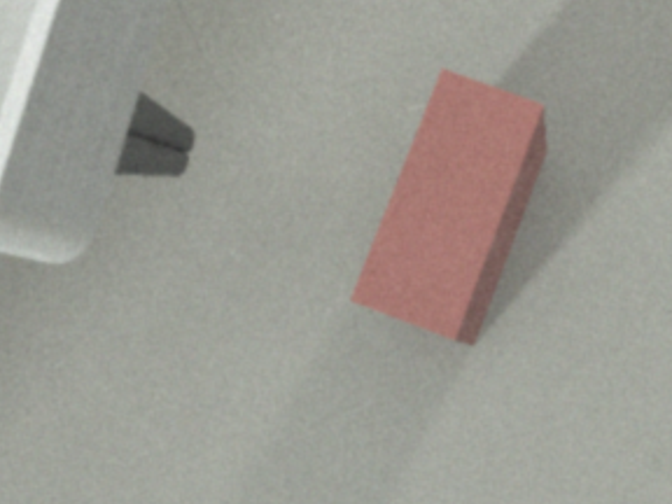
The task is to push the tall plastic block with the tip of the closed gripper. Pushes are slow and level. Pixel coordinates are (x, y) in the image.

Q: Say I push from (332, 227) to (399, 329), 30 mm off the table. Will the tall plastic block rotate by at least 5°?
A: Yes
